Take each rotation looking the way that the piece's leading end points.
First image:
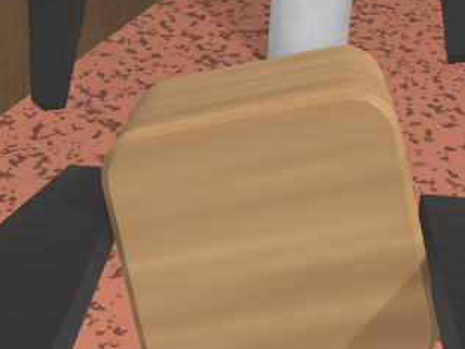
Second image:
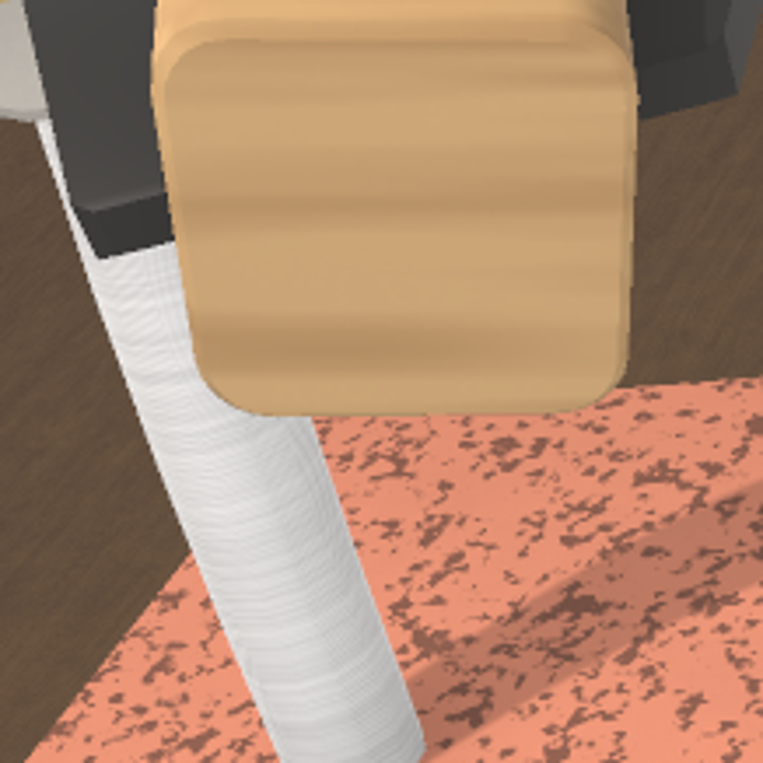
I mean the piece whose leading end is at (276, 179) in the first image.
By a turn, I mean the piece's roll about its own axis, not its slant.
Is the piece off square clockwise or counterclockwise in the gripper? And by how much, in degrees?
16° counterclockwise

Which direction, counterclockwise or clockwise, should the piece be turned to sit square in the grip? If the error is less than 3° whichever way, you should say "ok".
Clockwise
